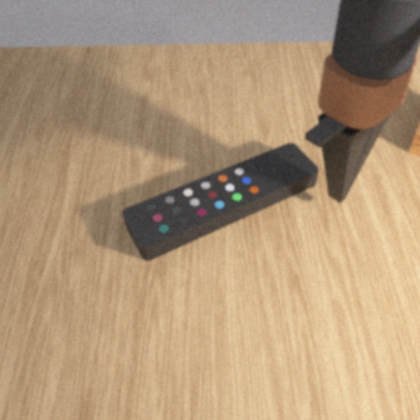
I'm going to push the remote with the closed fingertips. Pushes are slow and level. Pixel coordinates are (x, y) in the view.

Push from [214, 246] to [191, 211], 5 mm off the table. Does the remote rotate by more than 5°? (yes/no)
yes
